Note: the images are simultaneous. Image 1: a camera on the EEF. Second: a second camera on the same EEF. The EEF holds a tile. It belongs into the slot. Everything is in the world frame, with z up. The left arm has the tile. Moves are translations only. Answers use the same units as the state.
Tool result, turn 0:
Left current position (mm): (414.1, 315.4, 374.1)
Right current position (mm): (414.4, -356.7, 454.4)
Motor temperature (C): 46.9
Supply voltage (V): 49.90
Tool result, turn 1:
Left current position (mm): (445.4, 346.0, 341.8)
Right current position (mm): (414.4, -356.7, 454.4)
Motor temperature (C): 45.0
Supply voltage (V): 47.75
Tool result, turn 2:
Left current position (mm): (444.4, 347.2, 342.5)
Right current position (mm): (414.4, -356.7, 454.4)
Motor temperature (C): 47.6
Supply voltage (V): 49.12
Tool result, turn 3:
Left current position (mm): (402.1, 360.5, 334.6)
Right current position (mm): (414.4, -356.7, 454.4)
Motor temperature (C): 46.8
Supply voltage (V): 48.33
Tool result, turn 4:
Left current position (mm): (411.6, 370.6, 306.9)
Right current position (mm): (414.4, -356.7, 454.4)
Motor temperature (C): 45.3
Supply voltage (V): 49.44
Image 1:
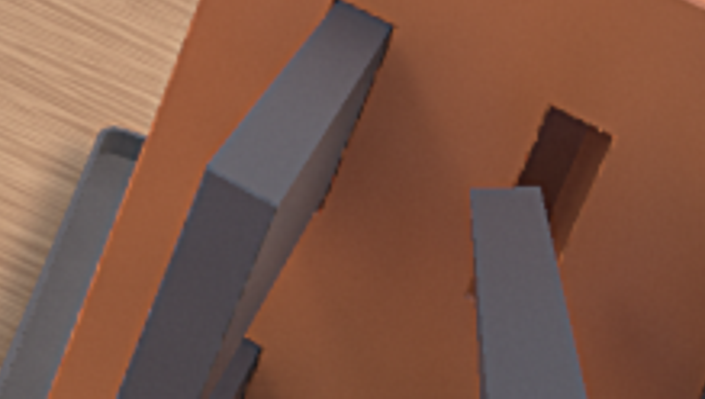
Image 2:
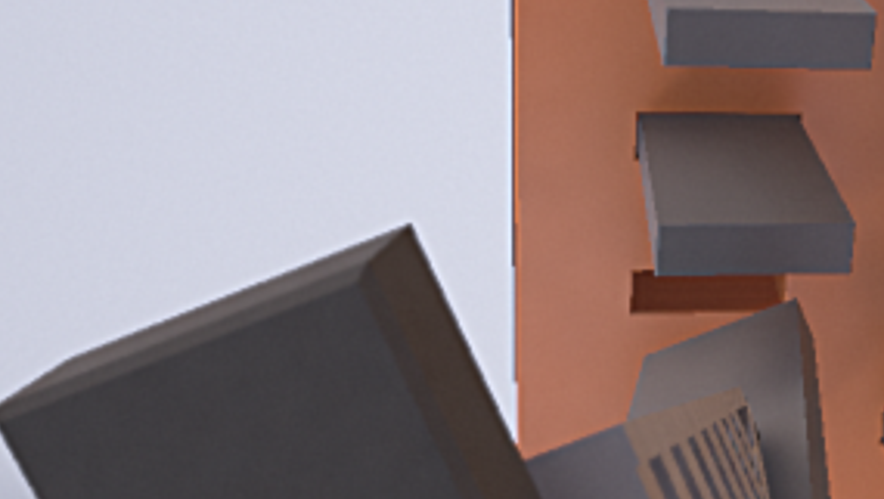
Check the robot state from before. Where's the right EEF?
(414.4, -356.7, 454.4)
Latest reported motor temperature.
45.3 C
